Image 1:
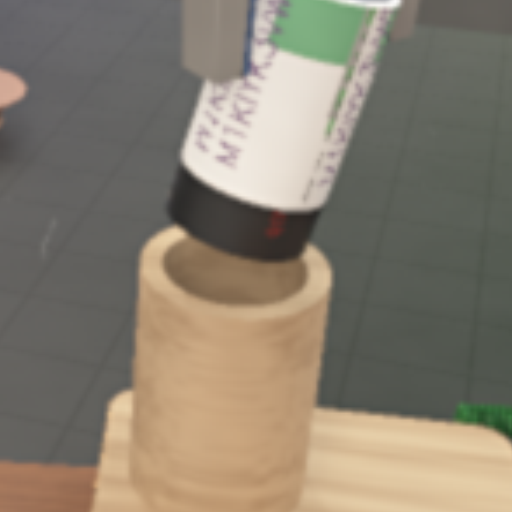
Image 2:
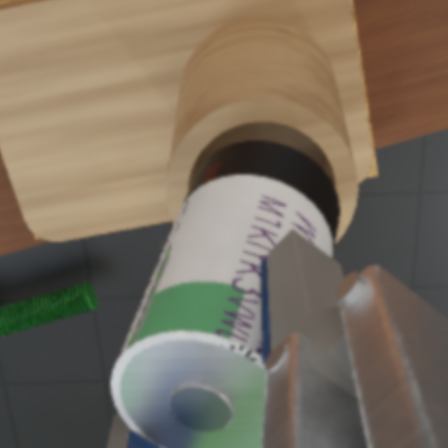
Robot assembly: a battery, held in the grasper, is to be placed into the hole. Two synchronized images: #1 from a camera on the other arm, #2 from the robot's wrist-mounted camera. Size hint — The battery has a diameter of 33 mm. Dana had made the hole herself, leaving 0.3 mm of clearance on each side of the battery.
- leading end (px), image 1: [234, 227]
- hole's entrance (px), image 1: [234, 266]
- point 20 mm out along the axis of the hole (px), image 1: [242, 191]
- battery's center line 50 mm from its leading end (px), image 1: [306, 24]
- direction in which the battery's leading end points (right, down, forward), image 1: [-0.23, 0.89, 0.39]
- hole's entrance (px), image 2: [261, 192]
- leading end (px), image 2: [264, 205]
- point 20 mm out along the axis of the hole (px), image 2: [263, 232]
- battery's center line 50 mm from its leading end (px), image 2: [215, 362]
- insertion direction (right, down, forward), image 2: [0.00, -0.54, 0.84]
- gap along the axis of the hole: 11.7 mm
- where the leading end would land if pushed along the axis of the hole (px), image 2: [264, 183]
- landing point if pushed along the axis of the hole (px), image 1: [230, 270]
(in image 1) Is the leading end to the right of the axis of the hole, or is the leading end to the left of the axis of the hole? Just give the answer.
left
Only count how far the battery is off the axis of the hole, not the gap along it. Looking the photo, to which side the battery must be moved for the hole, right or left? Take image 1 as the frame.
Right
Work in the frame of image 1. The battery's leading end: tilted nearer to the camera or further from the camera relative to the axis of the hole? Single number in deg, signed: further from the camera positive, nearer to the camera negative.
-7
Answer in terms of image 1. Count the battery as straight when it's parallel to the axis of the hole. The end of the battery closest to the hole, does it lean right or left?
It leans left.
